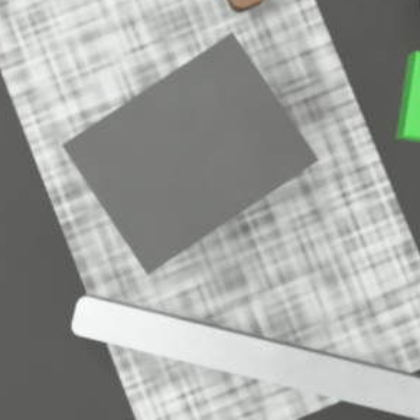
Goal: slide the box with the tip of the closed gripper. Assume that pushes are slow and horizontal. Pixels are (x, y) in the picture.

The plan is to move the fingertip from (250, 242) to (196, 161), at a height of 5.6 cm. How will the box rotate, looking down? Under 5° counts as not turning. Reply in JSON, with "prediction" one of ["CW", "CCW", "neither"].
{"prediction": "neither"}
